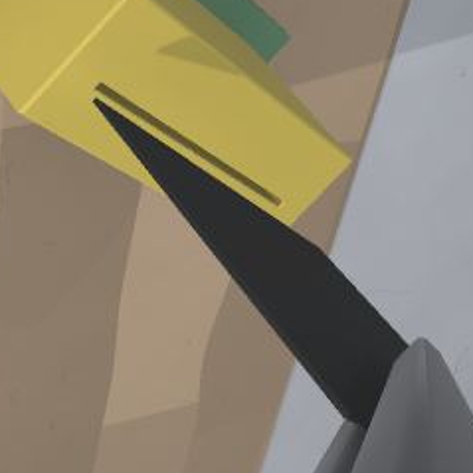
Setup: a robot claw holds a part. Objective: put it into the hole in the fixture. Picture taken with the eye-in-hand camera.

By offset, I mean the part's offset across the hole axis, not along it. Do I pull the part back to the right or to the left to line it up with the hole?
right

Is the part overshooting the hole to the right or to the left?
left

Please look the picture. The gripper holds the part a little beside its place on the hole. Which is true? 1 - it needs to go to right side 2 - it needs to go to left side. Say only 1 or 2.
1

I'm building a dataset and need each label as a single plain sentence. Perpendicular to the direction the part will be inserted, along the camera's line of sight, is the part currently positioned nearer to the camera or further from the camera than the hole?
It is positioned nearer to the camera.

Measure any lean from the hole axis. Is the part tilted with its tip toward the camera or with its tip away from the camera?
It's tilted 14° with its tip away from the camera.

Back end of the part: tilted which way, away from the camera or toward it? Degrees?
Toward the camera, 14°

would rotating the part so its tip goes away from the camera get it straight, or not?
no
